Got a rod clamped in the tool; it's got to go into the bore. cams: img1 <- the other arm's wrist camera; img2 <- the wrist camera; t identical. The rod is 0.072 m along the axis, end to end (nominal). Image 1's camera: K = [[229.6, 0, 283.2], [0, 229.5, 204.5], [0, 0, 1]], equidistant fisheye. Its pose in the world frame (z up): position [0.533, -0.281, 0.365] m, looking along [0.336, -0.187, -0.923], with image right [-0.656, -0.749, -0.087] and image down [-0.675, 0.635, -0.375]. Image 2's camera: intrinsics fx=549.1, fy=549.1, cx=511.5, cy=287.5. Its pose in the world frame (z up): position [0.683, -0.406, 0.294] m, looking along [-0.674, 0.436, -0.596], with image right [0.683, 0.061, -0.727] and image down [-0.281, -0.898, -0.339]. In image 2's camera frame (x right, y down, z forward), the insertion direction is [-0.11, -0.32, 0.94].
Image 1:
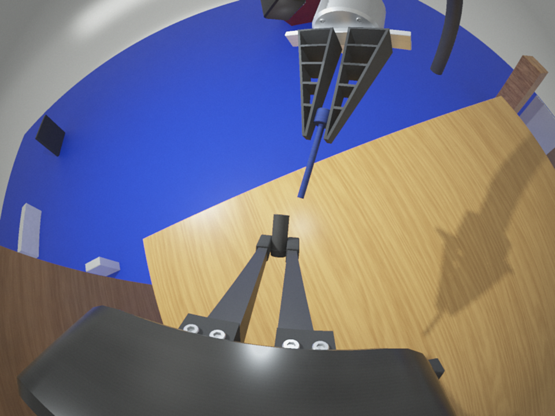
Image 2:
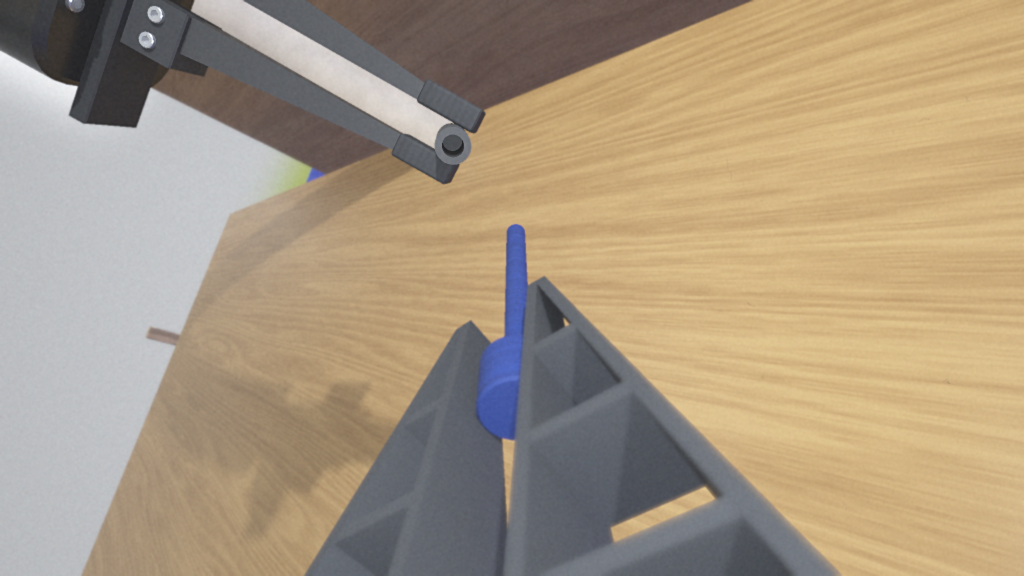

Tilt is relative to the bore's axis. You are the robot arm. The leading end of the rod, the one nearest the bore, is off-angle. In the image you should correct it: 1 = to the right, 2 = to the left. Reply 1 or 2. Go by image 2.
2
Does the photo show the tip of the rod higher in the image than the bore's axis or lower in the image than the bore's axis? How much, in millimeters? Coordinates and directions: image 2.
Lower, 22.5 mm
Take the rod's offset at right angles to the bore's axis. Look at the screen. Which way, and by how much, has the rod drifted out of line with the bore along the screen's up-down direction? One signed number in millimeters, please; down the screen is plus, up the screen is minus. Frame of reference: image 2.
+22.5 mm
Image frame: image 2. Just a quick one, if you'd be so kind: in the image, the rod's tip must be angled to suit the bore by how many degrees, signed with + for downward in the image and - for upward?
+11°
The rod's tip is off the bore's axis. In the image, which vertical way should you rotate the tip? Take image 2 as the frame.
Down
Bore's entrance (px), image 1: [281, 214]
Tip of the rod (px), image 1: [300, 198]
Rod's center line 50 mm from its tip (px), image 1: [318, 136]
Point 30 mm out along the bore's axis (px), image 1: [285, 168]
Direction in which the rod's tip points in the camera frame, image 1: [-0.29, 0.96, 0.02]
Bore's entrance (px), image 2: [453, 146]
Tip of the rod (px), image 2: [515, 232]
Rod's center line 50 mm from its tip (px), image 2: [517, 334]
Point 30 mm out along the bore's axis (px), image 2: [454, 156]
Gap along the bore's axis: 12.4 mm
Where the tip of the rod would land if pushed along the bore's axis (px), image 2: [510, 223]
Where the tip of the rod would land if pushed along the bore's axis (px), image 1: [299, 214]
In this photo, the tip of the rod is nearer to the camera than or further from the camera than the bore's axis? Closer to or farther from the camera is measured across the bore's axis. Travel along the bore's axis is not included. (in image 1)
Further
